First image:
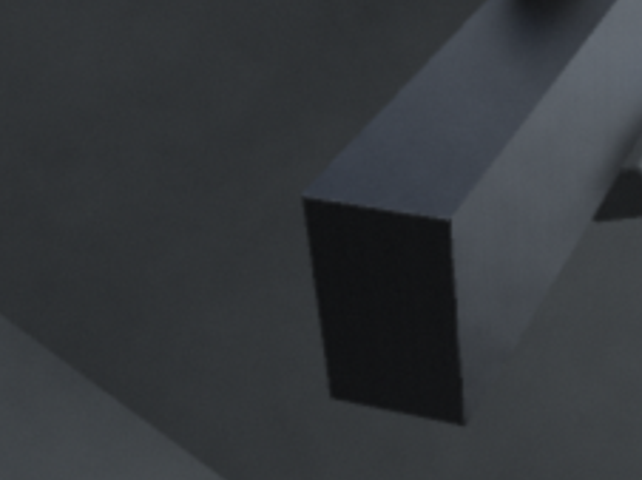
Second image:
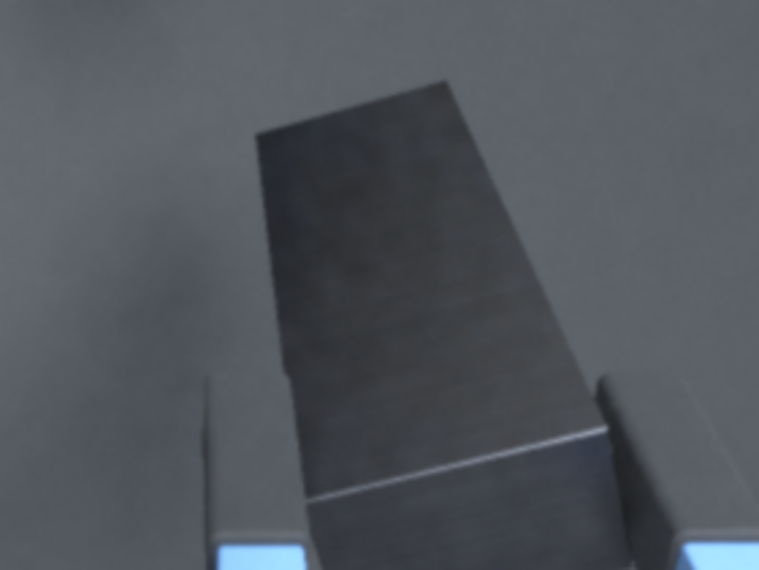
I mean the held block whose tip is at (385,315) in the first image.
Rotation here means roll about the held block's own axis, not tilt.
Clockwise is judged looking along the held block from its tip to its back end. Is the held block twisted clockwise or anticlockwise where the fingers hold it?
Clockwise

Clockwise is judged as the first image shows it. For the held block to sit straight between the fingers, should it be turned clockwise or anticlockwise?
Anticlockwise

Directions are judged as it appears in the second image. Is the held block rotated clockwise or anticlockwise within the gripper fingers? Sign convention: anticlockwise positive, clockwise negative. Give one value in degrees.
17
